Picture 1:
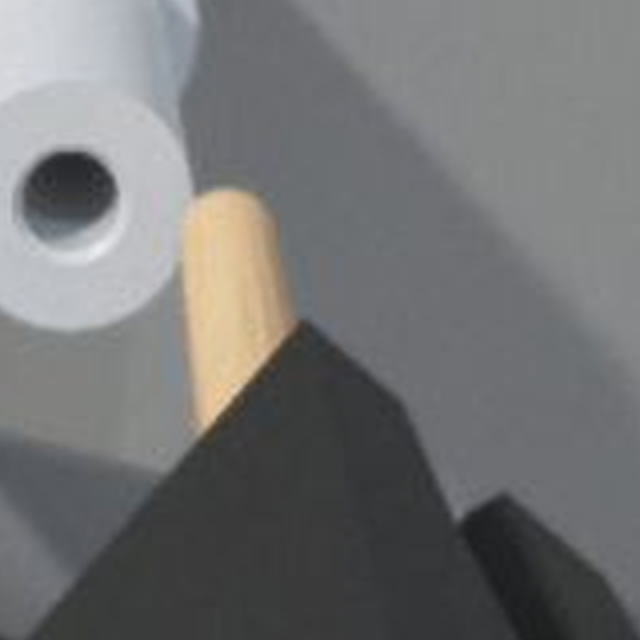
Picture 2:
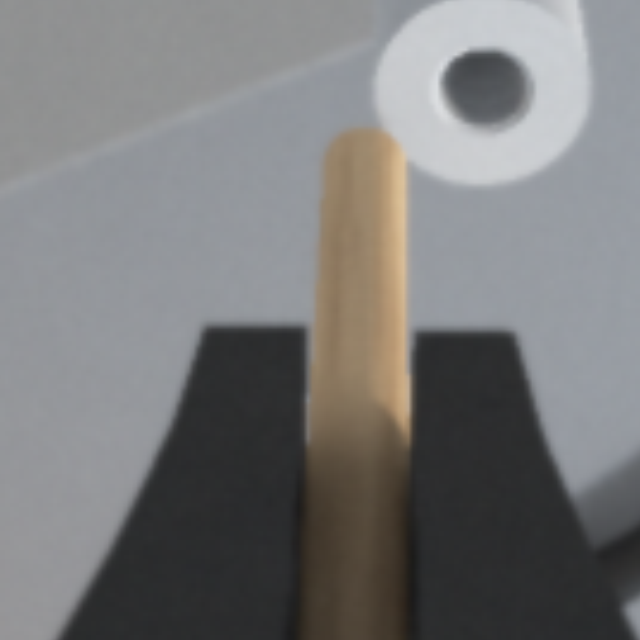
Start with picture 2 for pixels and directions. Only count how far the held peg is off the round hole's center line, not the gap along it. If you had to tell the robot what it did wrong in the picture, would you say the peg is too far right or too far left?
I'd say it's too far left.

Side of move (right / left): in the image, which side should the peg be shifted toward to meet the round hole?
Right

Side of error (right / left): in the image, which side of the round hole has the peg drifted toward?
Left

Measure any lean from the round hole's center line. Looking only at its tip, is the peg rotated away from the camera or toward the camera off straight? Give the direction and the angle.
Away from the camera, 2°

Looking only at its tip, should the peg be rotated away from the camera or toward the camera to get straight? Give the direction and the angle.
Toward the camera, 2°

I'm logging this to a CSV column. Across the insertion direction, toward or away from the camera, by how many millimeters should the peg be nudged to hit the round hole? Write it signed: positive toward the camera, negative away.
3.4
